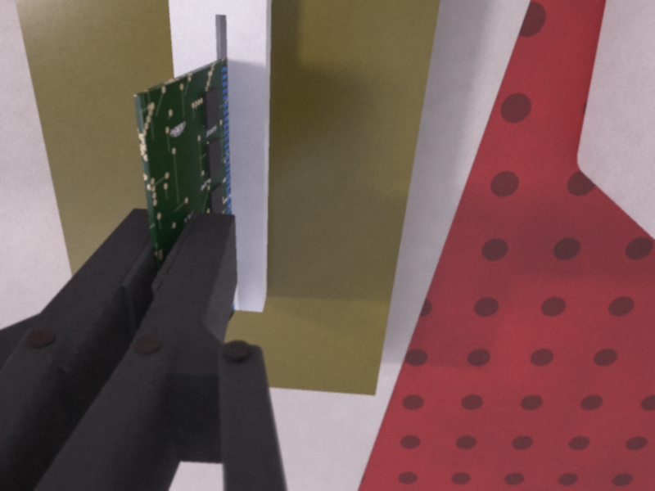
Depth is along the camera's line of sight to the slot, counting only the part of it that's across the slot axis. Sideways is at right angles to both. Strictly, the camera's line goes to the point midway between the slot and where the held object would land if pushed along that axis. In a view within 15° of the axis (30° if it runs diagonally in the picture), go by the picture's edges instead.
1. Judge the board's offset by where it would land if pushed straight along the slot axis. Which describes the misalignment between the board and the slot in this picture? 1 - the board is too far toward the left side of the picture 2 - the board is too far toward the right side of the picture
2
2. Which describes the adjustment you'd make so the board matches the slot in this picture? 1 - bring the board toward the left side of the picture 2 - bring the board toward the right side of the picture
1
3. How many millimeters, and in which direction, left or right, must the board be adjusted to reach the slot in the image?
5.8 mm, left
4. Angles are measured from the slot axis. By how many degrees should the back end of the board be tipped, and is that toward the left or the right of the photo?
8°, toward the right.
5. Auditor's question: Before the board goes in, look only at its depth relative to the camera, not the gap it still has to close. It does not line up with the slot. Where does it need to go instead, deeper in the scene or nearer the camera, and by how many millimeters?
Nearer the camera, 9.1 mm
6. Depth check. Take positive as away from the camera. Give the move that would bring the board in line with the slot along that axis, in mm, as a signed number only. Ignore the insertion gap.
-9.1
